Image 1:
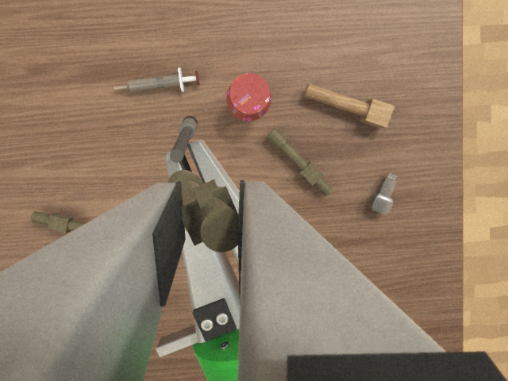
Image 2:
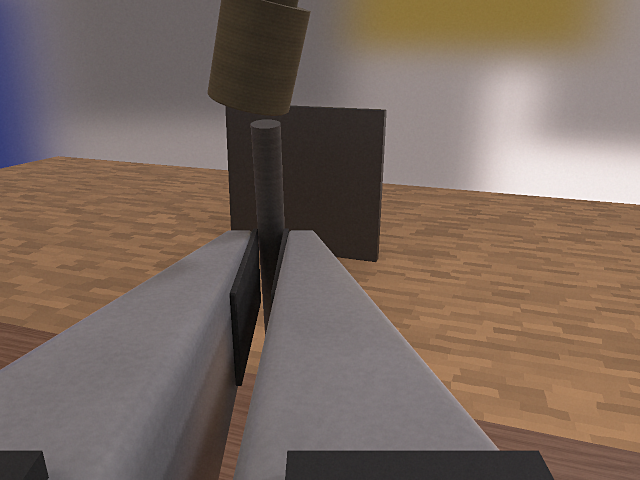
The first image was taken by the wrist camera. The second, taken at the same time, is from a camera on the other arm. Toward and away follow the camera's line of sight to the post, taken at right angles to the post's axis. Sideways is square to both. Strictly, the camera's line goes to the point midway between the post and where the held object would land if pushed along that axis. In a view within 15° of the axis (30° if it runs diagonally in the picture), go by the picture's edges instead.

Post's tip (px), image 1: (176, 156)
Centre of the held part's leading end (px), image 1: (183, 185)
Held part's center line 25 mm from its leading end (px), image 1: (191, 194)
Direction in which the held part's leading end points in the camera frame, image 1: [-0.28, -0.14, 0.95]
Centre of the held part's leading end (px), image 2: (248, 103)
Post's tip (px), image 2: (265, 123)
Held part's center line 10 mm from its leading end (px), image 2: (260, 40)
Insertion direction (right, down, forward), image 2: [0.00, 0.87, 0.50]
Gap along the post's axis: 7.1 mm
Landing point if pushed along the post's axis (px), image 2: (251, 144)
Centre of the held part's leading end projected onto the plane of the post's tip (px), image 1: (184, 181)
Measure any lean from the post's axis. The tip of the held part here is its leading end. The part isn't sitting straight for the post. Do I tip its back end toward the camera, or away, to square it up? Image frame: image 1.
Away
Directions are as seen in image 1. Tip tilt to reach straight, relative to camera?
12° toward the camera.
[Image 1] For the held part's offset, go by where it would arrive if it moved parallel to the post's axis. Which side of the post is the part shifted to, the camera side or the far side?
The far side, 9.6 mm.
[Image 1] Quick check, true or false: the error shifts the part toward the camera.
False
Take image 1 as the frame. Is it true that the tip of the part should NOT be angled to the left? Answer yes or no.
yes
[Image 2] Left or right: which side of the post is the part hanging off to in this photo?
left
